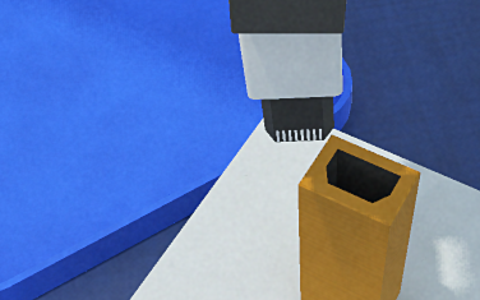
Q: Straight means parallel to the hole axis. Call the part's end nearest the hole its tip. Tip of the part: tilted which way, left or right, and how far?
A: 2° to the right
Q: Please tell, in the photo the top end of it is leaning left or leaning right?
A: left
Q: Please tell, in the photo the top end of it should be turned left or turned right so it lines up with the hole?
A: right
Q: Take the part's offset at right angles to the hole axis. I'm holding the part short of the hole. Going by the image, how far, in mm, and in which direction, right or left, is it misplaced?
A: 12.9 mm, left
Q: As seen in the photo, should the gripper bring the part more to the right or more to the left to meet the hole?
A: It should bring it more to the right.
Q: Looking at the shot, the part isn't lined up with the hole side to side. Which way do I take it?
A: Right
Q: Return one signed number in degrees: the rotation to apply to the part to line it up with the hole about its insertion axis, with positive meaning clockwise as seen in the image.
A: 29
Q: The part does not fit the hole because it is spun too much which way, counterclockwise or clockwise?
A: counterclockwise
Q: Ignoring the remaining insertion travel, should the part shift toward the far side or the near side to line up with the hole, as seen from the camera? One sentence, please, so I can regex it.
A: It should shift toward the near side.
